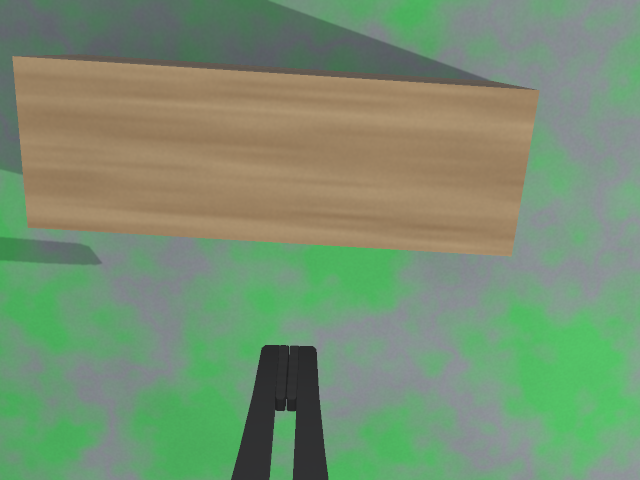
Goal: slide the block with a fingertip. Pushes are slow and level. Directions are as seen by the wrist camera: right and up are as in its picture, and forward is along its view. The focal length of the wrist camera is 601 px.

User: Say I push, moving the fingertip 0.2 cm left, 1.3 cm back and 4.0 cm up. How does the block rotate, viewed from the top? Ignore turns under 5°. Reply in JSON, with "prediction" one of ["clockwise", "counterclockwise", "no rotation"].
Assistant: {"prediction": "no rotation"}

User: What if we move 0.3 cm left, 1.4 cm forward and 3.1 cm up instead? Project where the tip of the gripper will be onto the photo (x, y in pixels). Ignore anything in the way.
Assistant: (282, 213)
